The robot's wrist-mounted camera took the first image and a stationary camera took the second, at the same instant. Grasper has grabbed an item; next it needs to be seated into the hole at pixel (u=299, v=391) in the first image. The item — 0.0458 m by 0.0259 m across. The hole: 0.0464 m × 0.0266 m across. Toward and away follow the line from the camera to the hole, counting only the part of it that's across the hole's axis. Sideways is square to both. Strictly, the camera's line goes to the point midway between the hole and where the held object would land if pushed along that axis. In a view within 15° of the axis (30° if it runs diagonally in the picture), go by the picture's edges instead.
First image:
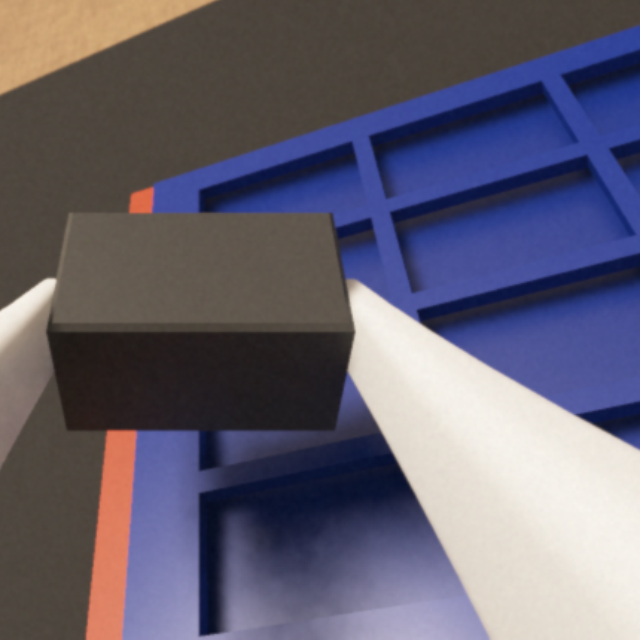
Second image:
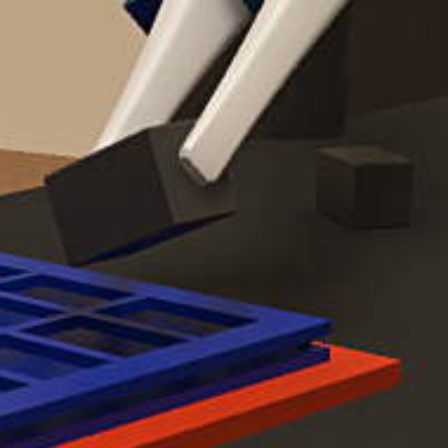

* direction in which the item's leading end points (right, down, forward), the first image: [0.00, 0.75, 0.66]
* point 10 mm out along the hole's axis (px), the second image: (101, 302)

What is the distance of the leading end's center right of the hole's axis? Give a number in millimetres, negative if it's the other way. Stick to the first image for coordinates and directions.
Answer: -14.1

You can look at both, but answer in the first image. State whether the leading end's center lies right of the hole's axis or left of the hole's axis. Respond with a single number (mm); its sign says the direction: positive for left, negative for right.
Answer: 14.1
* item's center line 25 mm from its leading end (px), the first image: (200, 278)
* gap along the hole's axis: 27.7 mm

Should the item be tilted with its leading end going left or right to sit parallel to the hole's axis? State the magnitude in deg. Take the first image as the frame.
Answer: right, 20.8 deg

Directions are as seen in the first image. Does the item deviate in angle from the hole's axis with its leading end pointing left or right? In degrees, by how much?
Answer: left, 20.8 deg
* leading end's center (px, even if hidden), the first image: (200, 370)
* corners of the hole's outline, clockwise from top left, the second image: (15, 330), (79, 314), (190, 340), (126, 358)
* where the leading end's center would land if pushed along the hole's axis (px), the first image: (252, 444)
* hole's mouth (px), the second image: (101, 335)
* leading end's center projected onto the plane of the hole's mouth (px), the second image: (152, 335)
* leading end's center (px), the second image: (152, 241)
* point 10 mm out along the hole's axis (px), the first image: (284, 365)
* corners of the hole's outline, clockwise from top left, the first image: (198, 365), (395, 315), (421, 423), (198, 471)
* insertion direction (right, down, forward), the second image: [0.03, 0.94, 0.35]

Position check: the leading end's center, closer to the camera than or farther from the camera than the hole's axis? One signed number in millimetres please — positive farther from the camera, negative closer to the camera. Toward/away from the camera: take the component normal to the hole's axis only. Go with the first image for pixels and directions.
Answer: -4.6

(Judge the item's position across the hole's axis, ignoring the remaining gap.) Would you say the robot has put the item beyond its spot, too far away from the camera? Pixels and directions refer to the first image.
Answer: No
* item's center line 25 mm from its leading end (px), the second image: (128, 157)

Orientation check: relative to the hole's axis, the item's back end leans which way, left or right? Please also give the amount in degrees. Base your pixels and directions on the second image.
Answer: left, 16.2 deg
